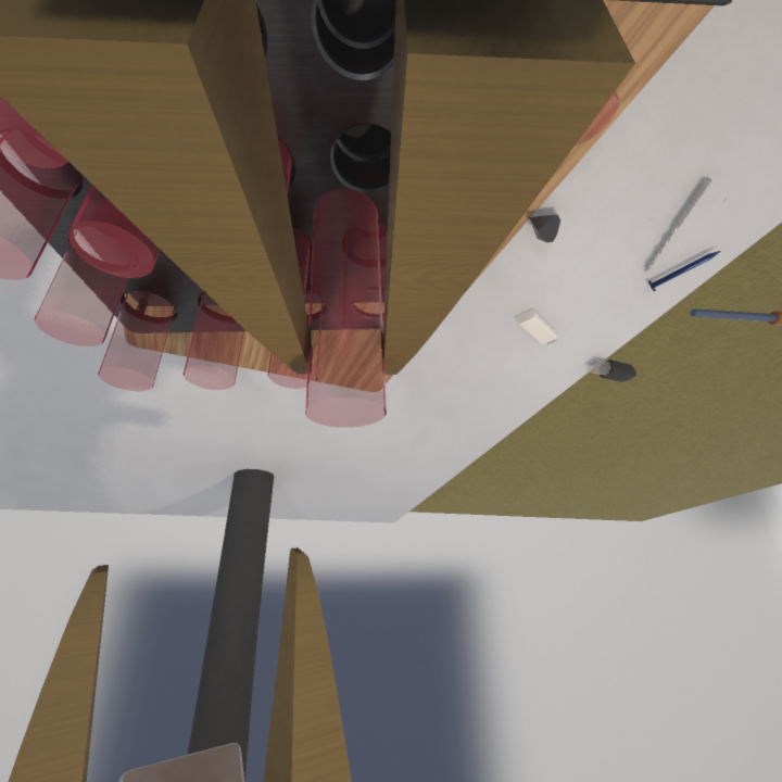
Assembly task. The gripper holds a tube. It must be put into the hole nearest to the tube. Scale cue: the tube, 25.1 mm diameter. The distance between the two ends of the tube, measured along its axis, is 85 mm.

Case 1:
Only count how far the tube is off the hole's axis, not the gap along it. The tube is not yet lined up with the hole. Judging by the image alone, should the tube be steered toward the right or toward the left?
Toward the right

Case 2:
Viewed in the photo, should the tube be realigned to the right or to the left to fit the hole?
Right

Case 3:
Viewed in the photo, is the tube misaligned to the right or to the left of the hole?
Left

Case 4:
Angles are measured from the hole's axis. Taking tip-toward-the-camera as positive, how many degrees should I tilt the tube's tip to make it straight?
-3 degrees

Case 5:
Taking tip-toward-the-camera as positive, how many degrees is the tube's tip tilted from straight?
3 degrees

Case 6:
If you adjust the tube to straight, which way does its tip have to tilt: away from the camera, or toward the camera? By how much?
Away from the camera, 3 degrees

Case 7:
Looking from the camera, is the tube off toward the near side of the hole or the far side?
Far side

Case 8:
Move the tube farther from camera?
No

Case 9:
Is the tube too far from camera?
Yes

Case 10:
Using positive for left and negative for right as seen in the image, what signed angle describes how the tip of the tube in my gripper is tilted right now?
2°

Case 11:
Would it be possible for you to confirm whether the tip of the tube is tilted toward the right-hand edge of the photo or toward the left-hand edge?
It is tilted toward the left-hand edge.

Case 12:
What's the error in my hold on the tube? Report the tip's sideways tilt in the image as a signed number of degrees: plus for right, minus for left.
-2°
